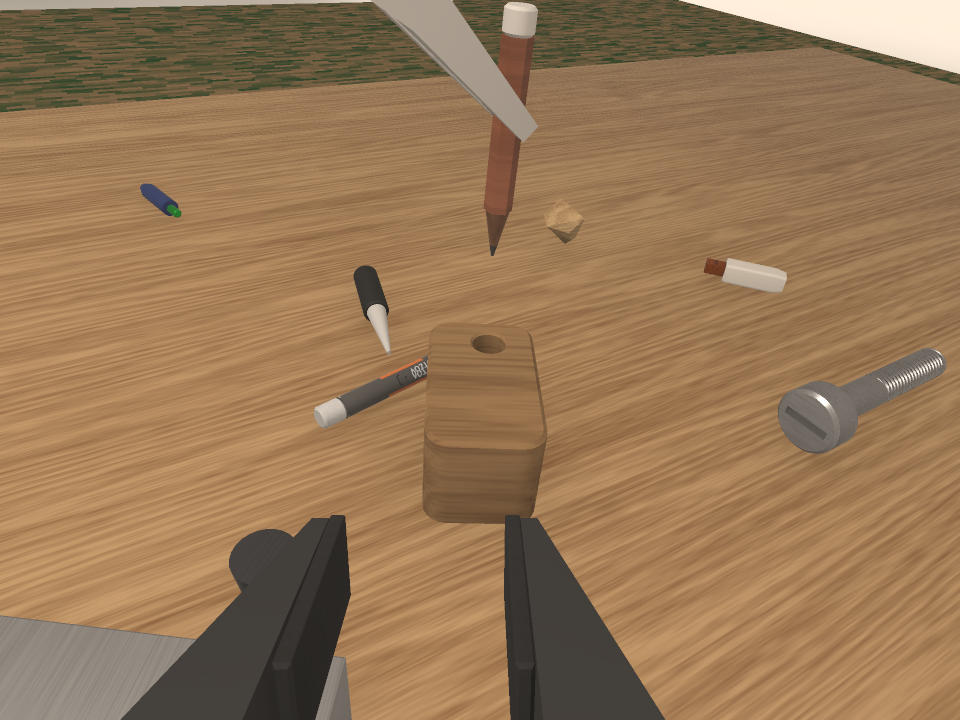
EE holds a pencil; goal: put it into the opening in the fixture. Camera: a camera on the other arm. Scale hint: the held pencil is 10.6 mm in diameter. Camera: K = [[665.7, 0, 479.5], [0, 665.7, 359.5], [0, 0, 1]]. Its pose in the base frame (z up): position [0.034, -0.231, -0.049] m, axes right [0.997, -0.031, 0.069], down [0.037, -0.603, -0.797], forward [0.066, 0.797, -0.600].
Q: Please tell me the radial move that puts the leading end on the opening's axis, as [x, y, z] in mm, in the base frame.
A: [1.9, -1.1, 0.0]

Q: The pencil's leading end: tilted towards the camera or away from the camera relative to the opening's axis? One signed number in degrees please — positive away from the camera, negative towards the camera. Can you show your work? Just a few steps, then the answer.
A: If it were straight, the pencil would be seen about 62° from end-on
It's seen about 63° from end-on
Its top leans 63 - 62 = 1° away from the camera, so its leading end points towards the camera
Answer: -1

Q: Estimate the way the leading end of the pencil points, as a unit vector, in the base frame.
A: [-0.02, -0.01, -1.00]

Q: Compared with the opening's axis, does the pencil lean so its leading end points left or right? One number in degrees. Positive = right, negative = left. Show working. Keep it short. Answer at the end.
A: Leading end at (492, 255)
50 mm back along its center line: (507, 125)
If it were straight, that would be at (503, 125)
The difference has a component of 3.5 px right
At about 2.91 px/mm, that's 3.5 / 2.91 = 1.2 mm
Its top leans asin(1.2 / 50) = 1° that way, so its leading end points left
Answer: -1

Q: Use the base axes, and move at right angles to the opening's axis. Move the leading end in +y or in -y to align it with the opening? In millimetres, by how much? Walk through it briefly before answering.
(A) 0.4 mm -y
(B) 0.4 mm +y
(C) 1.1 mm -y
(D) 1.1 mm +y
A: Move right ≈ 2.0 mm, along [1.00, -0.09, 0.00]
Move away from the camera ≈ -0.9 mm, along [0.09, 1.00, 0.00]
y: 2.0 × -0.09 + -0.9 × 1.0 = -1.1 mm
Answer: C

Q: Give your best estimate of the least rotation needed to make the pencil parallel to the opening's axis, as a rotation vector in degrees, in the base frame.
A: [0, -1, 0]

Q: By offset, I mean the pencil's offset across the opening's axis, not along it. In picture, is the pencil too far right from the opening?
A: No

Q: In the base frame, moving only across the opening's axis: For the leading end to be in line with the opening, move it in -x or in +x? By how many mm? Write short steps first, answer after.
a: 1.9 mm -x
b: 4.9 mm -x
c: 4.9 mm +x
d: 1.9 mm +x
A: Move right ≈ 2.0 mm, along [1.00, -0.09, 0.00]
Move away from the camera ≈ -0.9 mm, along [0.09, 1.00, 0.00]
x: 2.0 × 1.0 + -0.9 × 0.09 = 1.9 mm
Answer: d

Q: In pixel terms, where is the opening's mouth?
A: (489, 342)

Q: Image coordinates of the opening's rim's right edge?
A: (505, 344)

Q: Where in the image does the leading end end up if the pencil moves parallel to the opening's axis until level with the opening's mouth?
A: (484, 340)

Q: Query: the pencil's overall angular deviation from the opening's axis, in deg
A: 1 degree
